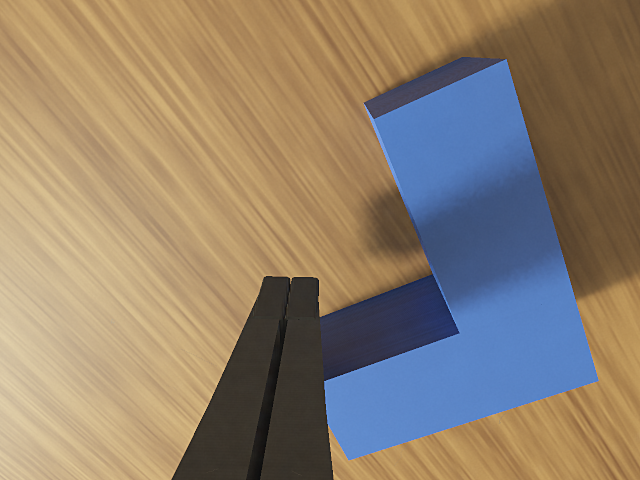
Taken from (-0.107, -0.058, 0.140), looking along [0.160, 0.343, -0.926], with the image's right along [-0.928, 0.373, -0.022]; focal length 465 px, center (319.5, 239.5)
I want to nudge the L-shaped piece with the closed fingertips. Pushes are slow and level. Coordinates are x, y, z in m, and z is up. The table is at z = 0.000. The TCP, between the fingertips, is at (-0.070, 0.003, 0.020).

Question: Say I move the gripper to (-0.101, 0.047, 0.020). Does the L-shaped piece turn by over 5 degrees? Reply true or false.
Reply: true

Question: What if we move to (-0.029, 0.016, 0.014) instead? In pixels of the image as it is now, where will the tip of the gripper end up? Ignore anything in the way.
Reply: (193, 367)
